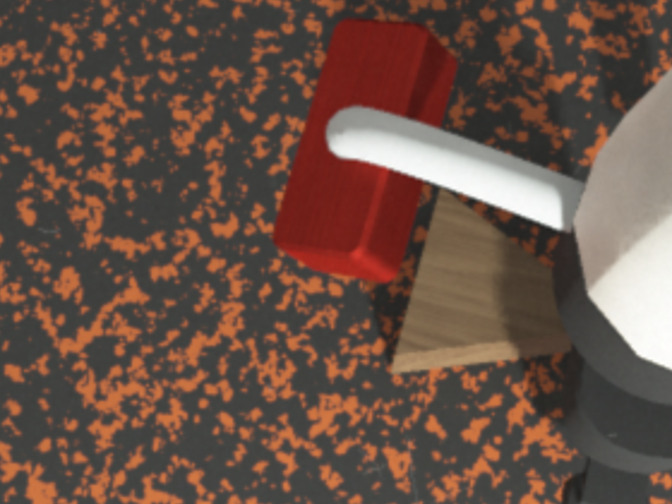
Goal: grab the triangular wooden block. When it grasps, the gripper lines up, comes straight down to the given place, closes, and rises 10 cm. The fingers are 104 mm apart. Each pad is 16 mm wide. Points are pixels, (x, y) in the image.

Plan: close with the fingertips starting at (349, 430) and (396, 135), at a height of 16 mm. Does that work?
No
